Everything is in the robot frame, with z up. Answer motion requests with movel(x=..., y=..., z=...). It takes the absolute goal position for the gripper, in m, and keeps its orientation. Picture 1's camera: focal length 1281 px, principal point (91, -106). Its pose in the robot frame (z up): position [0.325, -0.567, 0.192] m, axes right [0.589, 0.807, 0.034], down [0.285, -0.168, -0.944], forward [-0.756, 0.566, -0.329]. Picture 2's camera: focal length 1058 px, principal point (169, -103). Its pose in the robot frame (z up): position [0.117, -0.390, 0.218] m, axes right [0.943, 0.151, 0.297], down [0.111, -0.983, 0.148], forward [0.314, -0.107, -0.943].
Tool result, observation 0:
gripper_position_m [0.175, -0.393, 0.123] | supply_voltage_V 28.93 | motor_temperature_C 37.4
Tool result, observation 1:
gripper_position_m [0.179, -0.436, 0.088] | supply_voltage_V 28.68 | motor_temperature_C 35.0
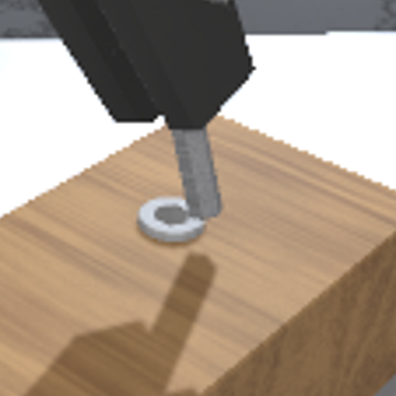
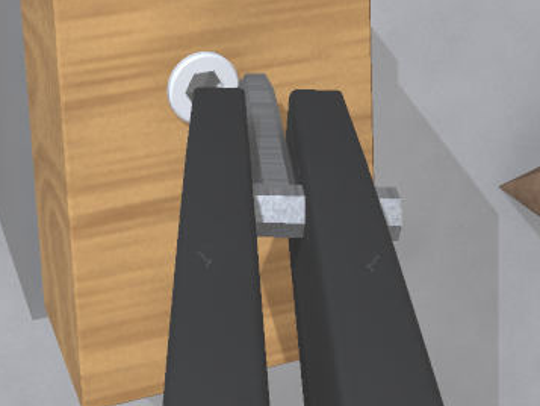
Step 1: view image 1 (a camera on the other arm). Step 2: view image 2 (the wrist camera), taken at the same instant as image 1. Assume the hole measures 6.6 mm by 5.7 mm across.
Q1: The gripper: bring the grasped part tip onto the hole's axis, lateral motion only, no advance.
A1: movel(x=0.172, y=-0.438, z=0.088)
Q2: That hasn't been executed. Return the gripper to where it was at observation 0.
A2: movel(x=0.175, y=-0.393, z=0.123)
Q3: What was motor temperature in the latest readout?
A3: 35.0 C
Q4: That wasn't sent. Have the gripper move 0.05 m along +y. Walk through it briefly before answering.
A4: Now at [0.179, -0.436, 0.088]
Move by [0.000, 0.050, 0.000]
x: 0.179 + 0.000 = 0.179
y: -0.436 + 0.050 = -0.386
z: 0.088 + 0.000 = 0.088
So: movel(x=0.179, y=-0.386, z=0.088)
